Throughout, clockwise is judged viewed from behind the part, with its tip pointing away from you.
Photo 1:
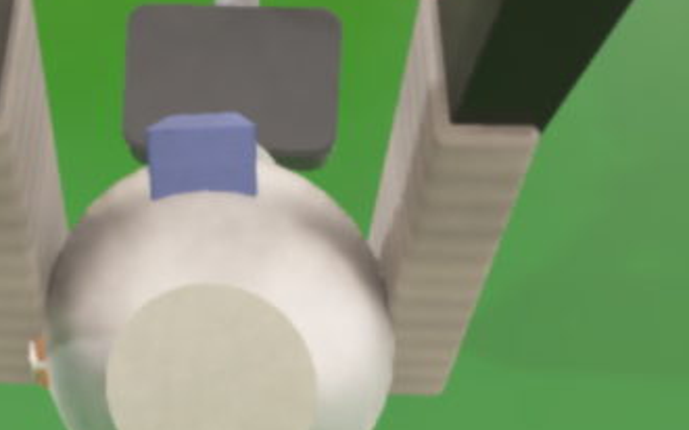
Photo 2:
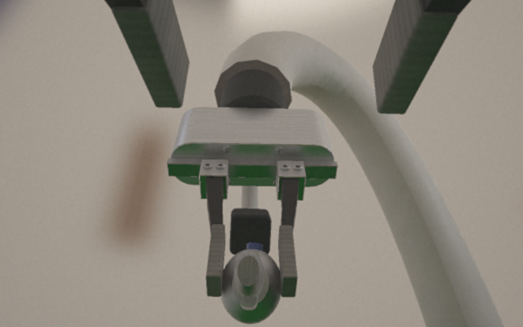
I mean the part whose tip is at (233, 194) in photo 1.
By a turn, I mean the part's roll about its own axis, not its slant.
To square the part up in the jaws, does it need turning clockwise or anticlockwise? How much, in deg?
clockwise, 4°
